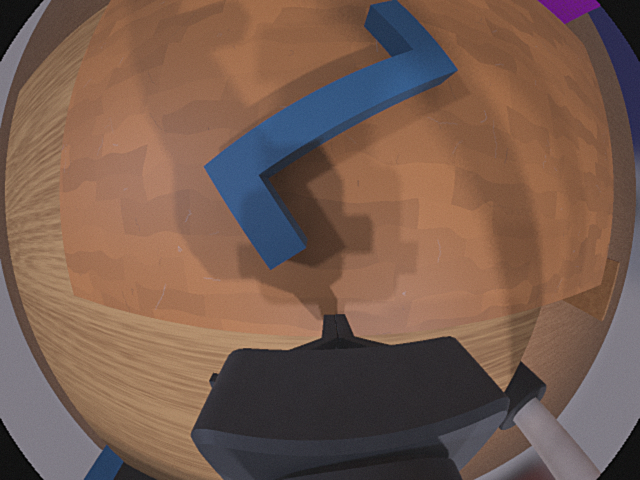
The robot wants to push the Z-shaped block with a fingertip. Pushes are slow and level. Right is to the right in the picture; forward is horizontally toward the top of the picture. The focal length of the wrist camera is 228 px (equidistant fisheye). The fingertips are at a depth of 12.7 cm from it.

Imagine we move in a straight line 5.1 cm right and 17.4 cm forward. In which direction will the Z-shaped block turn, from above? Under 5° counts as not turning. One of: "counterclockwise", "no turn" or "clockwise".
counterclockwise

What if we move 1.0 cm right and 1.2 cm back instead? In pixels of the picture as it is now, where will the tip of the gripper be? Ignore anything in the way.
(349, 339)

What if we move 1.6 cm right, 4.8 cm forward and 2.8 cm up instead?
(380, 258)
